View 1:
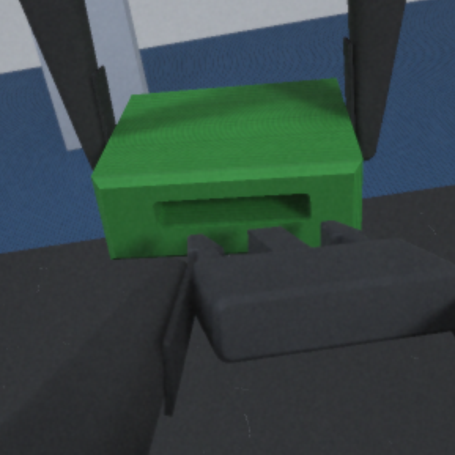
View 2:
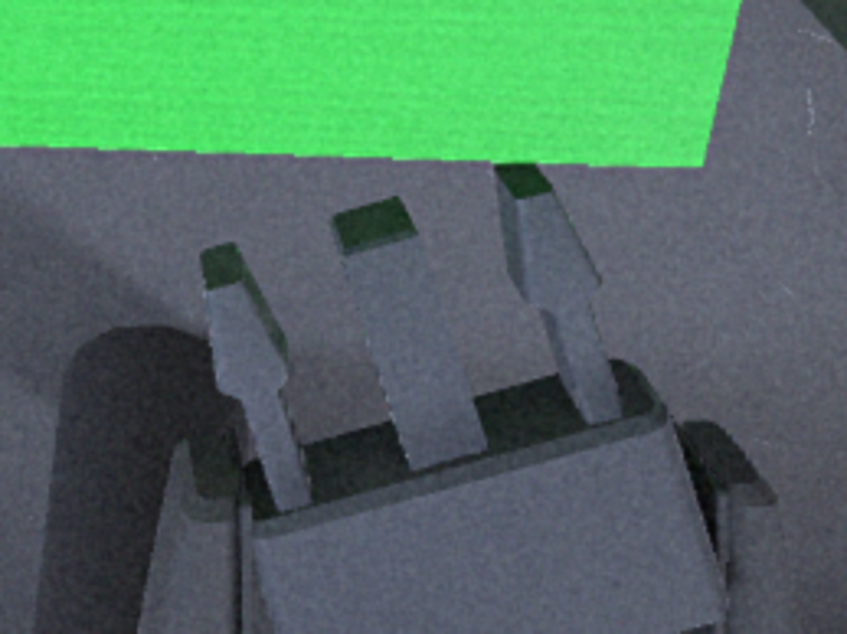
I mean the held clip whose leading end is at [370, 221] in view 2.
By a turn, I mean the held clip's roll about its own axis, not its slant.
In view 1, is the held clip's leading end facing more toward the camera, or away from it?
Away
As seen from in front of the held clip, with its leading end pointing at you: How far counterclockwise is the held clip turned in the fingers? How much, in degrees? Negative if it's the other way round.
-3
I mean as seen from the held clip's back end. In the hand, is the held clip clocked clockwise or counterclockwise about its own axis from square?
Counterclockwise
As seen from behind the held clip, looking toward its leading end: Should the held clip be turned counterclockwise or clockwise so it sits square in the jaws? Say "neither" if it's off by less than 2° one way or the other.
Clockwise
